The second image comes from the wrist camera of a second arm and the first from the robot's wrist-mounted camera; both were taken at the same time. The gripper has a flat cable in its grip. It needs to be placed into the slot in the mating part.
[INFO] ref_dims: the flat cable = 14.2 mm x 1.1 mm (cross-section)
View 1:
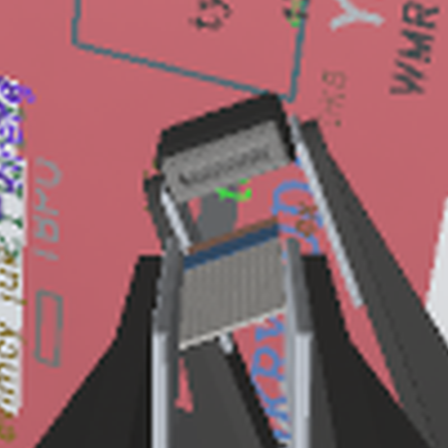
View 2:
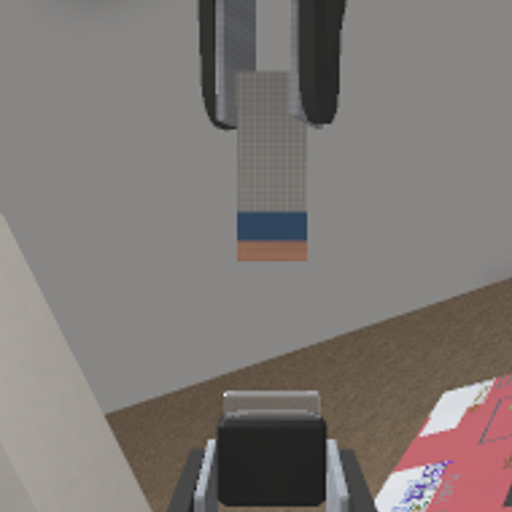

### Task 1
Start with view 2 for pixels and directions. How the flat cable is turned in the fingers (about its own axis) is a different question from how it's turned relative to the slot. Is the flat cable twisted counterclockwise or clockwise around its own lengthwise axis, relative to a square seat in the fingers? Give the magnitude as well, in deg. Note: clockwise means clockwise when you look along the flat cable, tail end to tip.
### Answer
counterclockwise, 20°
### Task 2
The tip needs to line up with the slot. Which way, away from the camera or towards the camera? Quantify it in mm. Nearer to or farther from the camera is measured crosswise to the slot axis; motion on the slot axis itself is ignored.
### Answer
away, 3.3 mm
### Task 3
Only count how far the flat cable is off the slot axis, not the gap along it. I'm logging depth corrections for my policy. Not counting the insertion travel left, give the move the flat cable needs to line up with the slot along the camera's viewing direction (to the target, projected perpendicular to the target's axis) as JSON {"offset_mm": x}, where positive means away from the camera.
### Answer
{"offset_mm": 3.3}
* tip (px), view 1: [232, 234]
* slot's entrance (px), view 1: [225, 166]
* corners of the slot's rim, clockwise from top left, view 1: [180, 176], [266, 145], [270, 157], [184, 187]
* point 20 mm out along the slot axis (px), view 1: [224, 200]
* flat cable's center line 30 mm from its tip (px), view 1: [232, 306]
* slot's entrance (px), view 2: [271, 392]
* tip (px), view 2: [272, 261]
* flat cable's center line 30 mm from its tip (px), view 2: [272, 109]
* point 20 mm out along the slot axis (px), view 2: [271, 298]
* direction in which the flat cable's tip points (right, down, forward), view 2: [0.00, 0.99, 0.14]
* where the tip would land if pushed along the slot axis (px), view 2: [272, 394]
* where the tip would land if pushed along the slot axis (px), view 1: [232, 184]
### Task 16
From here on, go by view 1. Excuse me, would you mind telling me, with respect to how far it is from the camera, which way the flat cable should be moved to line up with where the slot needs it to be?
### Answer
Nearer the camera
